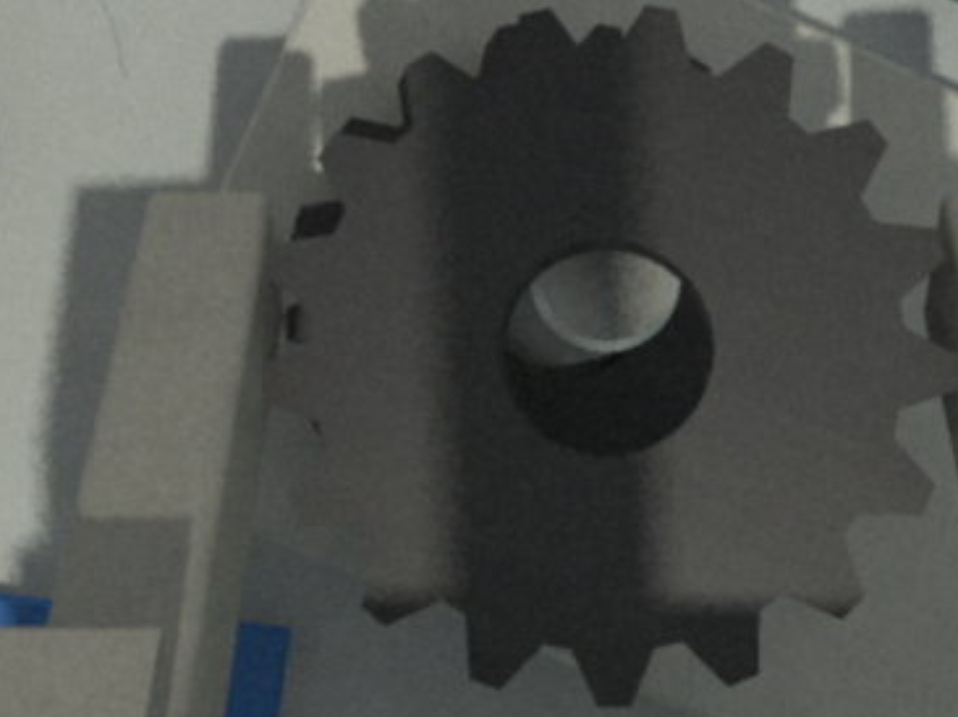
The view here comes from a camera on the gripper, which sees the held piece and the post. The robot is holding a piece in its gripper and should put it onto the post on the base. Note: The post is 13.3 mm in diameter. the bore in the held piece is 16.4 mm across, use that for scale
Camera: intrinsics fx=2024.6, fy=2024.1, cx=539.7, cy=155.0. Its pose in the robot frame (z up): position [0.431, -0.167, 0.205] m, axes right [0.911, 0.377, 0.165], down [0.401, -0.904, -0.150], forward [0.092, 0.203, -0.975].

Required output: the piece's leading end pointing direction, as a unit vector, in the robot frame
[0.18, 0.09, -0.98]
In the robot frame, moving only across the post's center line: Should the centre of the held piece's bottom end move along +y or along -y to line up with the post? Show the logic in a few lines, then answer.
Move right ≈ 2.2 mm, along [0.92, 0.38, 0.00]
Move down in the image ≈ -7.4 mm, along [0.38, -0.92, 0.00]
y: 2.2 × 0.38 + -7.4 × -0.92 = 7.6 mm
=> +y
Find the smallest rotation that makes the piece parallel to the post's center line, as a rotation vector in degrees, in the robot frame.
[-5, 11, 0]
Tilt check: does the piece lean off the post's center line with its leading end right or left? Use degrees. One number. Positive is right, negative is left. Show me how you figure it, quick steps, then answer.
Leading end at [606, 352]
10 mm back along its center line: [605, 347]
If it were straight, that would be at [633, 345]
The difference has a component of 26.9 px left
At about 13.04 px/mm, that's 26.9 / 13.04 = 2.1 mm
Its back end leans asin(2.1 / 10) = 12° that way, so its leading end points right
=> 12
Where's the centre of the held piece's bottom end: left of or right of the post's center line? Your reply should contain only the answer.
left
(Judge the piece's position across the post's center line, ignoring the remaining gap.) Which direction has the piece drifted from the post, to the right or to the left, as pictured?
It has drifted to the left.
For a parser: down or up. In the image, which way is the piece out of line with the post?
down
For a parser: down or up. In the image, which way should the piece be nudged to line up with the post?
up
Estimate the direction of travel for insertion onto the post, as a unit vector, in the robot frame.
[0.00, 0.00, -1.00]
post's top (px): [607, 273]
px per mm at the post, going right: 11.4
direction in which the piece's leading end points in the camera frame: [0.04, 0.14, 0.99]
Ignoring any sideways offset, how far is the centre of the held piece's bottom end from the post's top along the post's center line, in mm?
Hard to tell from nearly end-on: roughly 6 to 25 mm. A side view would settle it.
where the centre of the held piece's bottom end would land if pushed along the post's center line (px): [582, 359]
